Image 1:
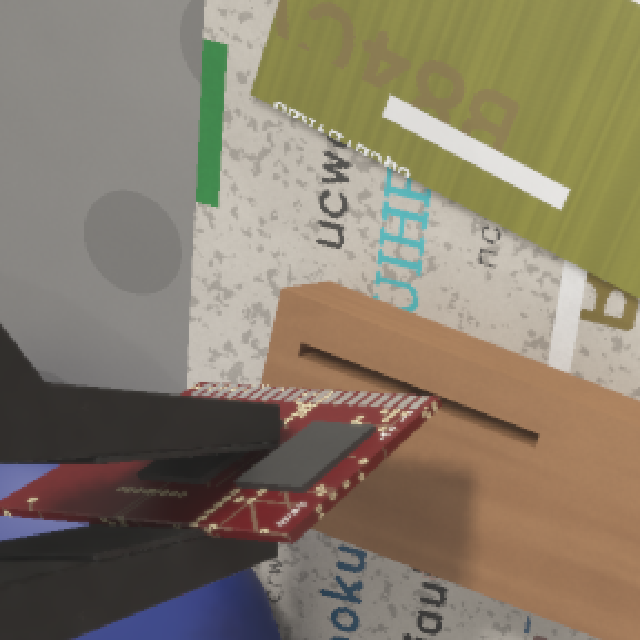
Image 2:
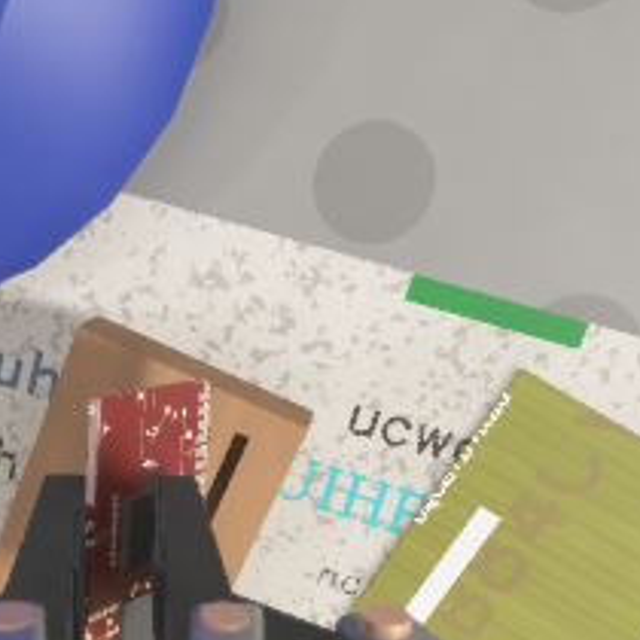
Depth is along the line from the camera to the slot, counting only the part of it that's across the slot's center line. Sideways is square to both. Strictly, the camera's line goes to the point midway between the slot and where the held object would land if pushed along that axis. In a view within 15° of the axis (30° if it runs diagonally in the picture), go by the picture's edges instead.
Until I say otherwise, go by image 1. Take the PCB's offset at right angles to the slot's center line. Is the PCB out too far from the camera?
Yes
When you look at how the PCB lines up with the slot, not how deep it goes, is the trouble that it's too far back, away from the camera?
Yes
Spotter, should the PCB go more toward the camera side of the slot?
Yes
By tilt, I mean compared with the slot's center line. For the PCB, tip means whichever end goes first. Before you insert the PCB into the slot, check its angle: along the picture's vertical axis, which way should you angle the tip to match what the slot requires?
Down
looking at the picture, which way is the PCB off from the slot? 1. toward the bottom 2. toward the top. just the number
2
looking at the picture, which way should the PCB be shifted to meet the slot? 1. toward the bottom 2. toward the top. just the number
1
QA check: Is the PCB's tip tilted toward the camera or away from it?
The tip is tilted 12° toward the camera.
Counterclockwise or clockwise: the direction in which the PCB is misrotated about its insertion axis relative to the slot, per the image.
counterclockwise
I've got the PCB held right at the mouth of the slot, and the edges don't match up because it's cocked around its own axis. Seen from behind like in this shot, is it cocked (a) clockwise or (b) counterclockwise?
b
